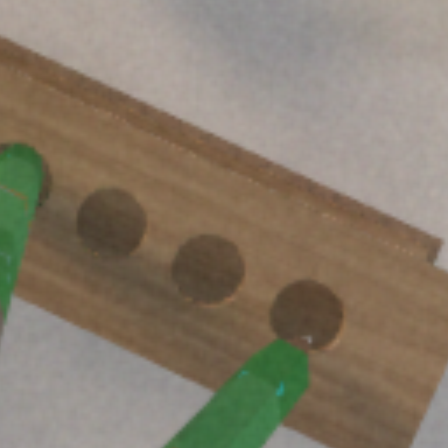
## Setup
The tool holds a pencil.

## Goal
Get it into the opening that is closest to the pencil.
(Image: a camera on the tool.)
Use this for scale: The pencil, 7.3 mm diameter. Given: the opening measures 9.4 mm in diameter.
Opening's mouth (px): (308, 317)
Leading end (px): (307, 338)
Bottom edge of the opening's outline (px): (308, 353)
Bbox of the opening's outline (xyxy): [271, 281, 344, 353]
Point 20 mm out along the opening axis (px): (333, 355)
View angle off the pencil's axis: 18 deg
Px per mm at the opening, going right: 7.8
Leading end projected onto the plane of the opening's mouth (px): (307, 338)
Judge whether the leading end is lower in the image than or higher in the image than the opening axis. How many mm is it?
2.7 mm lower
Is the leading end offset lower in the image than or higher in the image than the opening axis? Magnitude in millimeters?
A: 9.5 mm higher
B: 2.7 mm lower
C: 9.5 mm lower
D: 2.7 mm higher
B
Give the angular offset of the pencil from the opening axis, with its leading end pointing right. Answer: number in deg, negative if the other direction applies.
19
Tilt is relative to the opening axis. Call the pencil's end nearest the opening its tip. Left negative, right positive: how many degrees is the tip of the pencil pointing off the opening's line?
19°
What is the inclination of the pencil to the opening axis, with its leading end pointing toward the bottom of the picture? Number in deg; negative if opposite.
-1
